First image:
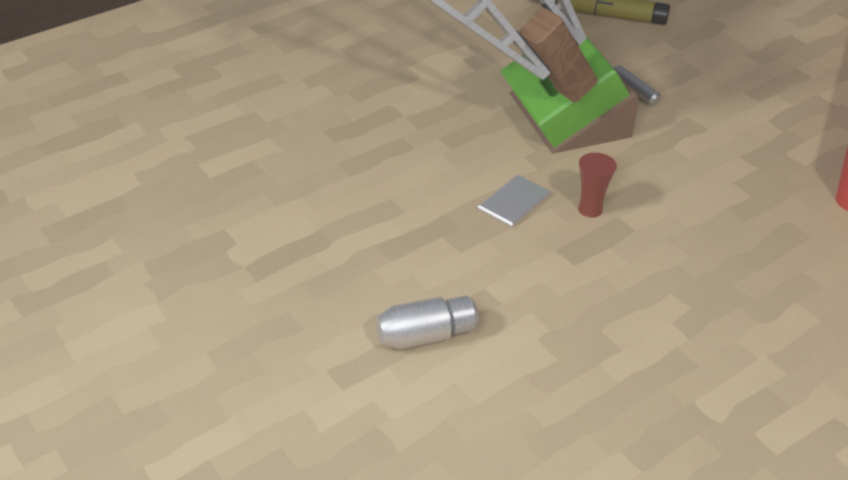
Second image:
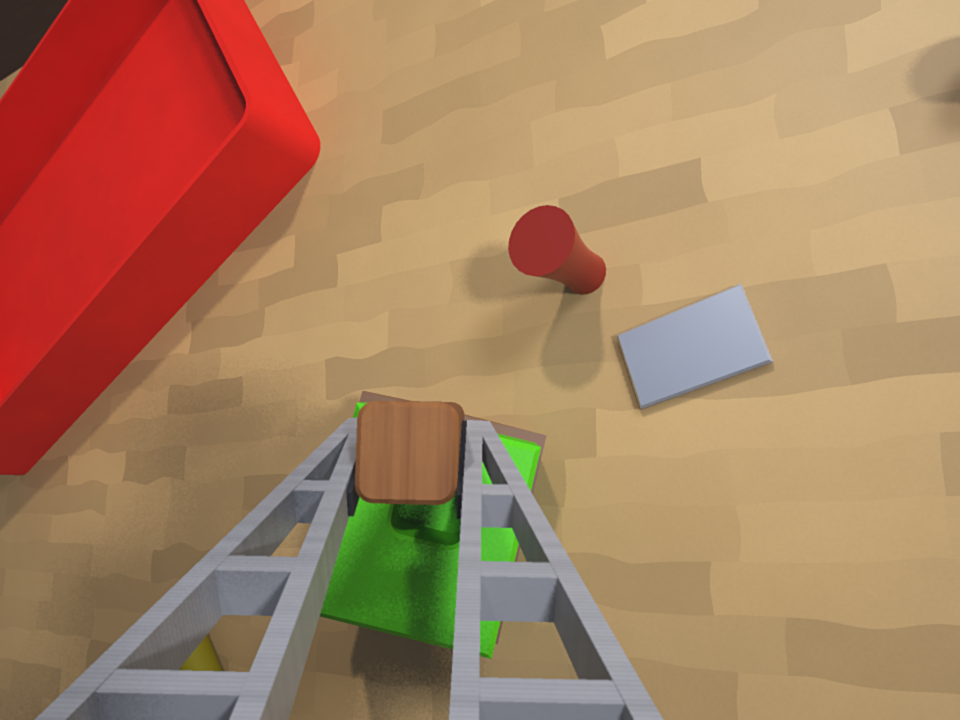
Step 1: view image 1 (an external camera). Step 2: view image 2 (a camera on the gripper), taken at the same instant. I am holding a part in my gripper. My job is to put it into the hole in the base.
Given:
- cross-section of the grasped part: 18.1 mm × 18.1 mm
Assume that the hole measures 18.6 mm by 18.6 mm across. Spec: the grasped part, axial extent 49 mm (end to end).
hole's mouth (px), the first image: (559, 77)
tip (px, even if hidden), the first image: (578, 85)
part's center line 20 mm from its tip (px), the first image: (562, 61)
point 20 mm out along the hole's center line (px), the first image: (543, 53)
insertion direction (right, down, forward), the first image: [0.48, 0.52, 0.71]
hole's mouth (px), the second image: (432, 503)
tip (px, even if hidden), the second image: (427, 437)
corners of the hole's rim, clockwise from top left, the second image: (405, 458), (477, 475), (459, 549), (387, 531)
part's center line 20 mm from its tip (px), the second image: (420, 442)
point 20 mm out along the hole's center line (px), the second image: (426, 517)
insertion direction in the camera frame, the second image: [0.00, 0.06, 1.00]
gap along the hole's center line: 2 mm
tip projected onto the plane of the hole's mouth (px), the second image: (428, 437)
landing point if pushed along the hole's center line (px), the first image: (579, 88)
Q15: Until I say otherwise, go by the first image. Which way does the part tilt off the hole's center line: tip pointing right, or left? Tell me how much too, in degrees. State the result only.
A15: 0 degrees
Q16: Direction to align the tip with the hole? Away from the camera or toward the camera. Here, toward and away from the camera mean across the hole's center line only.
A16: away
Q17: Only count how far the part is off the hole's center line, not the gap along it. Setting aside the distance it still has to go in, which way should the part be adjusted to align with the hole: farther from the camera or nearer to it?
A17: Farther
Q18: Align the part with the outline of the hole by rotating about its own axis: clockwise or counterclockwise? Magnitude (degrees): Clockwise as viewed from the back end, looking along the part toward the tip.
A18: clockwise, 12 degrees
